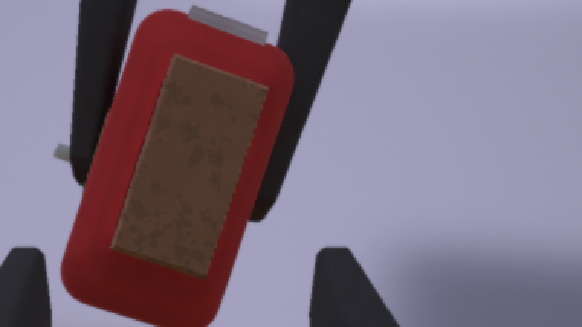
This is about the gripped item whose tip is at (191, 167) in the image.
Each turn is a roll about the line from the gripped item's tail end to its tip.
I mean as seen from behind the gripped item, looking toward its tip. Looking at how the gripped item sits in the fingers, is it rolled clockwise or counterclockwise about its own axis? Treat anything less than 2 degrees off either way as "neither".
counterclockwise

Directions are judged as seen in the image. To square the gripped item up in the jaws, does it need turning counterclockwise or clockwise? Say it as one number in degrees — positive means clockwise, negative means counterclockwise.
-6

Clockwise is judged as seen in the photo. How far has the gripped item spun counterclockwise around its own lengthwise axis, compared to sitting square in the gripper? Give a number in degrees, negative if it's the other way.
-6

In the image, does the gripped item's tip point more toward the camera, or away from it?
toward

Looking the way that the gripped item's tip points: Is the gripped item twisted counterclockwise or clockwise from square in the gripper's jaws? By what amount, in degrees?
6 degrees counterclockwise
